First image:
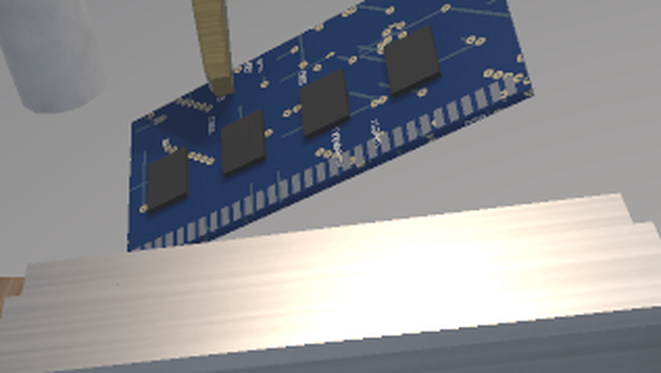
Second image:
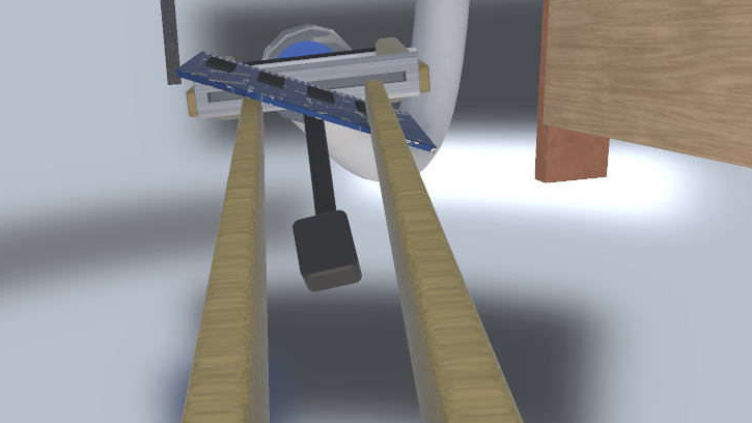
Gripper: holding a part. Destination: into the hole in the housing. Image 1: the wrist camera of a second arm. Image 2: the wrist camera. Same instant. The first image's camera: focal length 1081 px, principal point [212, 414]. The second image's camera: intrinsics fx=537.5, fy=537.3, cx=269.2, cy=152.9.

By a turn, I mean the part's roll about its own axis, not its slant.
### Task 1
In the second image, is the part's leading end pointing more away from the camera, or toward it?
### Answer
away
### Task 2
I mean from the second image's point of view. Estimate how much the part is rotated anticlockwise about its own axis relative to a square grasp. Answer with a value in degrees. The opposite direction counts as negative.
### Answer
-23
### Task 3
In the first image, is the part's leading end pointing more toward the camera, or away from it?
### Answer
toward
